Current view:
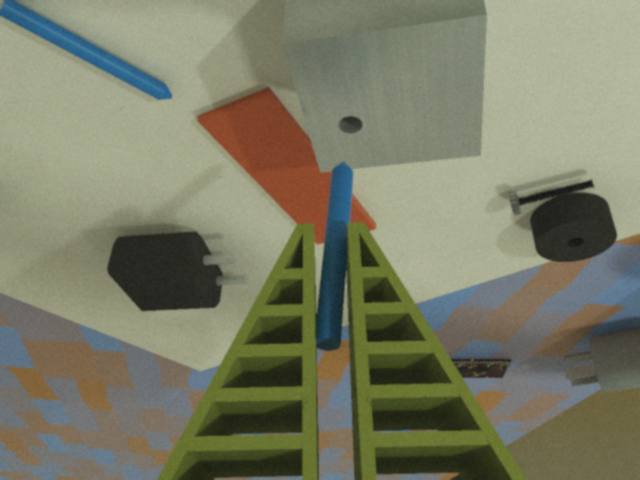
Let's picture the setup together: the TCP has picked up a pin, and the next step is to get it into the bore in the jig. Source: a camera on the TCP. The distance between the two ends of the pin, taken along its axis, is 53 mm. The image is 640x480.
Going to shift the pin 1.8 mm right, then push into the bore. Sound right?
Not yet. Tilt the pin's back end 3° right and 4° away from the camera, pivoting on its tip. Then make that move, and push it straight in.
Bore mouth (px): (350, 124)
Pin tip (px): (343, 163)
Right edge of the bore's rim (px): (362, 124)
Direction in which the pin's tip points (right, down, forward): [0.09, -0.80, 0.60]
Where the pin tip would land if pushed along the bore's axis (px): (343, 124)
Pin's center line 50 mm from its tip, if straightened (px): (342, 339)
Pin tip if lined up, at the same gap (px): (350, 163)
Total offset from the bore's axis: 1.9 mm
